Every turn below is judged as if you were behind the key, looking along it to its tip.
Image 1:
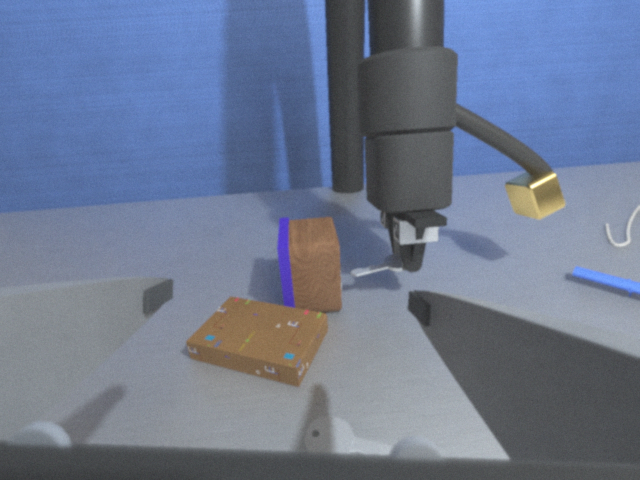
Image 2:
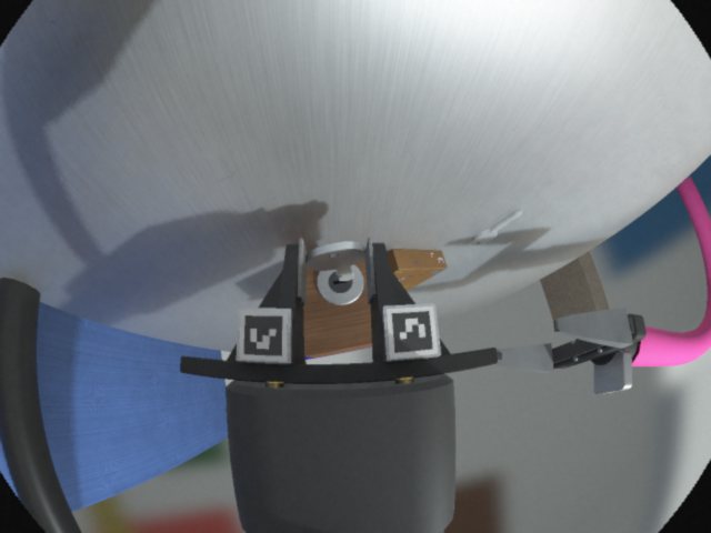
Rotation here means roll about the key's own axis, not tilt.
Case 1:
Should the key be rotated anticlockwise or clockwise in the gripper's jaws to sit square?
clockwise
